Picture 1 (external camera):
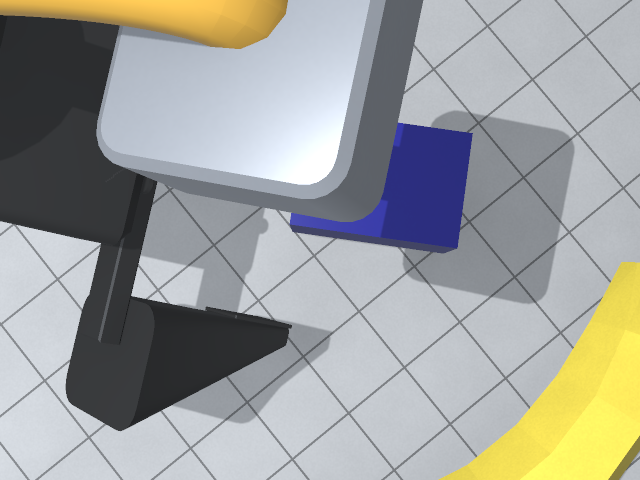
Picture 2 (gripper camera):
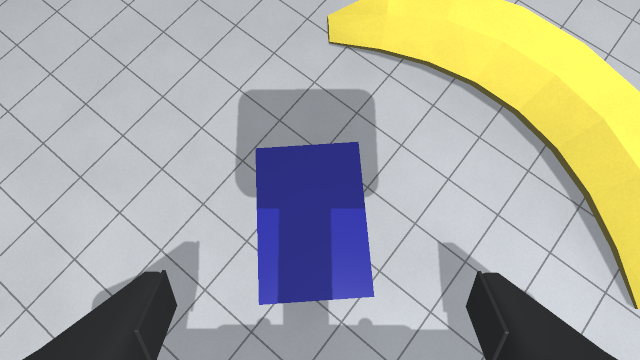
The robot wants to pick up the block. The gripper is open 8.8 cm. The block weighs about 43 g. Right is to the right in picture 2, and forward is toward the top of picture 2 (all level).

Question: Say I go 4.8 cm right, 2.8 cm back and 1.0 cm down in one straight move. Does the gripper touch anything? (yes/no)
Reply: no
